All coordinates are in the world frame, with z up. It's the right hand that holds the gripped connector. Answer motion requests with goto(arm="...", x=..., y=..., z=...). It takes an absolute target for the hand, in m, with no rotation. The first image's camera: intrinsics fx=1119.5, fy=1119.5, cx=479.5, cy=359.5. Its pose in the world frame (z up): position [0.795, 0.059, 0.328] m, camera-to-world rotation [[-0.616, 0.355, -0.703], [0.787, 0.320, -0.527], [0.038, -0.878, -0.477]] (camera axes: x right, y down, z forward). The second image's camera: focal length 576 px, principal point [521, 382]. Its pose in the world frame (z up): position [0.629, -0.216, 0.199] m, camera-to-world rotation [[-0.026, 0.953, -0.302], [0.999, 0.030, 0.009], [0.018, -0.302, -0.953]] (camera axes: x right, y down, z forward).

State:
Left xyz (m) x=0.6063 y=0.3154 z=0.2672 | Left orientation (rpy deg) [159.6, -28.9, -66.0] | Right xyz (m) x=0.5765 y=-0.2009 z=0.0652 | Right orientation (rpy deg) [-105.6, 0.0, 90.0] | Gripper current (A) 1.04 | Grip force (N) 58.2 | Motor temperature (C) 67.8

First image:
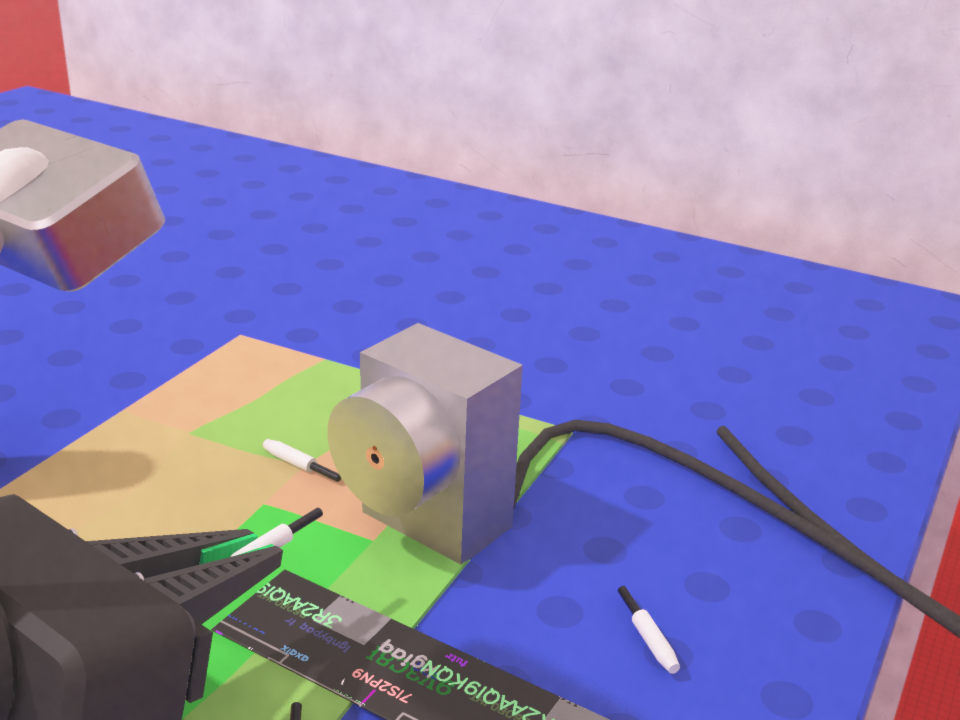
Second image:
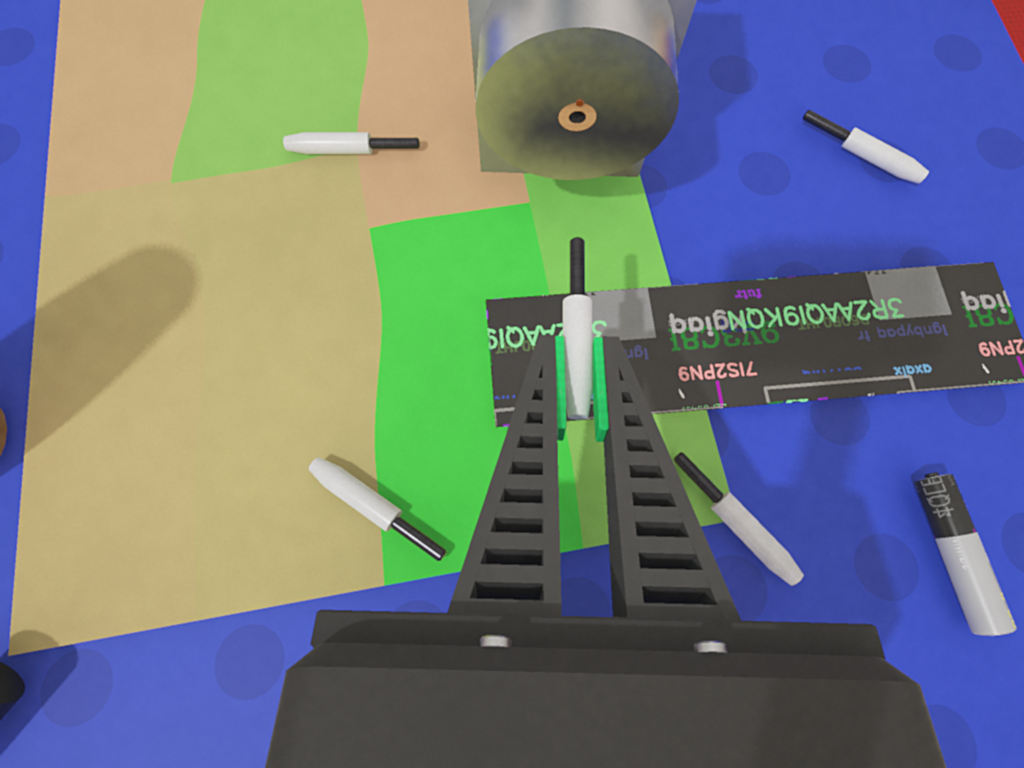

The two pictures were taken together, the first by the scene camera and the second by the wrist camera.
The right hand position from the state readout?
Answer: x=0.5765 y=-0.2009 z=0.0652
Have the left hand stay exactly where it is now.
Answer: goto(arm="left", x=0.6063, y=0.3154, z=0.2672)
